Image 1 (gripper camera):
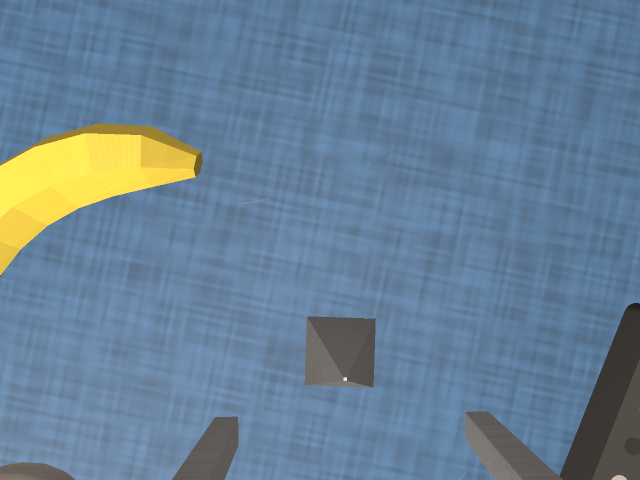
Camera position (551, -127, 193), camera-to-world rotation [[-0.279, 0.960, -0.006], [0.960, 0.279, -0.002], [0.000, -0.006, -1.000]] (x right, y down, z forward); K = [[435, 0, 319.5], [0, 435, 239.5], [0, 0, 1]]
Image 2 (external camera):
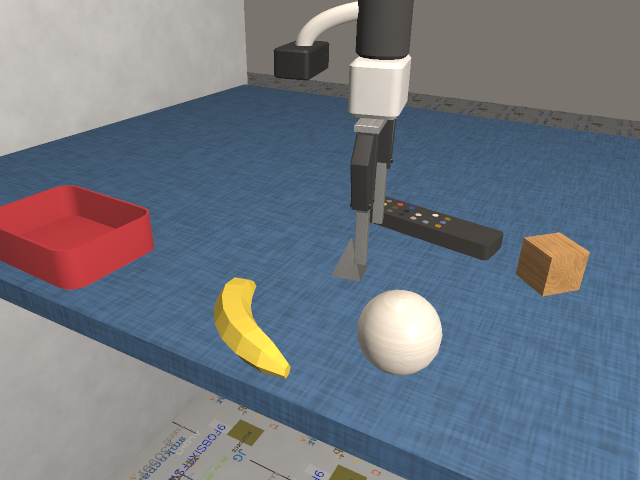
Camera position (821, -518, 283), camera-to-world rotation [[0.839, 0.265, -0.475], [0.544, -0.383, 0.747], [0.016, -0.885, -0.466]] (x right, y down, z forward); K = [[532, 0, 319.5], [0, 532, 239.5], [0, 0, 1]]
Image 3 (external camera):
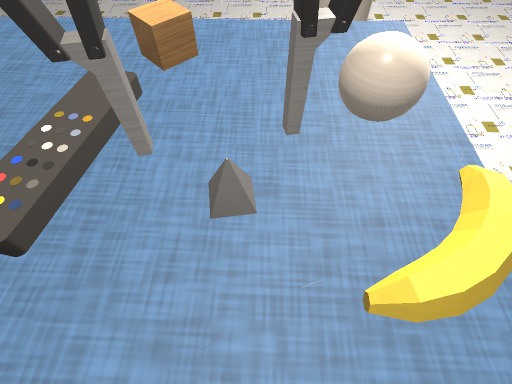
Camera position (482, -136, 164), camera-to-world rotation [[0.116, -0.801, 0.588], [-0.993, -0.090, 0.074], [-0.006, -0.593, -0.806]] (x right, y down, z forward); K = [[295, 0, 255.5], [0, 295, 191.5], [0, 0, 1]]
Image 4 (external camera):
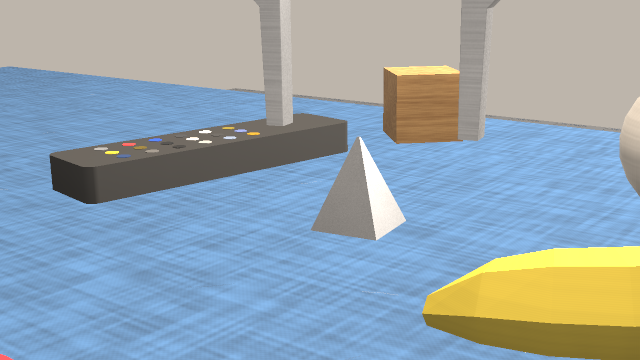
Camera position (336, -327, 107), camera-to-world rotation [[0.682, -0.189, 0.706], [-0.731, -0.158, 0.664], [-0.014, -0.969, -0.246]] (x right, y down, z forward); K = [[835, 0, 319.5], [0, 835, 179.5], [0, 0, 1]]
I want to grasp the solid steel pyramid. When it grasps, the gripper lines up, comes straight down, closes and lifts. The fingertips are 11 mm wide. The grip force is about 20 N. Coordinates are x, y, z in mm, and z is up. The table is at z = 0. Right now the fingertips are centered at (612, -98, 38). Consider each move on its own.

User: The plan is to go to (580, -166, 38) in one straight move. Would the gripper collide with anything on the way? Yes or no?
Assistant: No

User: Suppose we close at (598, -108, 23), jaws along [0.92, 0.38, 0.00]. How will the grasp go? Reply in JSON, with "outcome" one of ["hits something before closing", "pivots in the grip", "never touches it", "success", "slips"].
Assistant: {"outcome": "success"}

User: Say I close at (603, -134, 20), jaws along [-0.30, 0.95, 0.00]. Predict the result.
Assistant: It's held firmly, and lifts cleanly.

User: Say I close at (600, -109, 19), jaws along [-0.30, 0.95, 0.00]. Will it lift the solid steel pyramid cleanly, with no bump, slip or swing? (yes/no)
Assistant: yes

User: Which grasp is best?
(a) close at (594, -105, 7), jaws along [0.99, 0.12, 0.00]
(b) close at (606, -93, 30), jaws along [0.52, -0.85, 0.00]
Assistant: (a)

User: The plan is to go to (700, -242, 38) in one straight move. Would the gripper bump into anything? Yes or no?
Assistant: Yes

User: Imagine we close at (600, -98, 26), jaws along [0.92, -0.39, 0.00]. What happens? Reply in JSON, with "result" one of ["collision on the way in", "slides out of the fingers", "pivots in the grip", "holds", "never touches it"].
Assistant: {"result": "slides out of the fingers"}

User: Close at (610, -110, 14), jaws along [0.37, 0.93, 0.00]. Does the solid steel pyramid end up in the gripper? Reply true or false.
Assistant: false

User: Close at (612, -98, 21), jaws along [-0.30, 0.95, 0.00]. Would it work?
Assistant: No.

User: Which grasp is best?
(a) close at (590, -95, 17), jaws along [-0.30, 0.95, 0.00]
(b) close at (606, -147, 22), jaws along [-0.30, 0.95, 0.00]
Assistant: (a)

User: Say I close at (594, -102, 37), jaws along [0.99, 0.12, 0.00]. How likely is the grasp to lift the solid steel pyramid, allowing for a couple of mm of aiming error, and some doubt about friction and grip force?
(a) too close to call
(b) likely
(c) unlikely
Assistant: a
